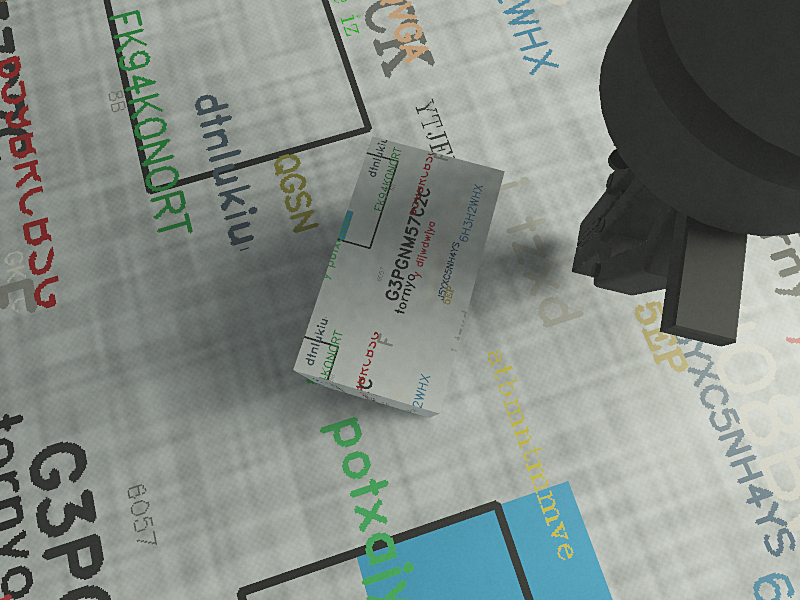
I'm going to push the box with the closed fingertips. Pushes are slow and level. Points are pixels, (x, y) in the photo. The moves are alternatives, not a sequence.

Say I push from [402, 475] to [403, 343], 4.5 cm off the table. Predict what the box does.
It slides along with almost no turn.

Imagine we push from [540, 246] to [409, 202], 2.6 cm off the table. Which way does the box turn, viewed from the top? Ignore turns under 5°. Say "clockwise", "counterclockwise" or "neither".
counterclockwise

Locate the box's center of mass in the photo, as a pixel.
[403, 288]
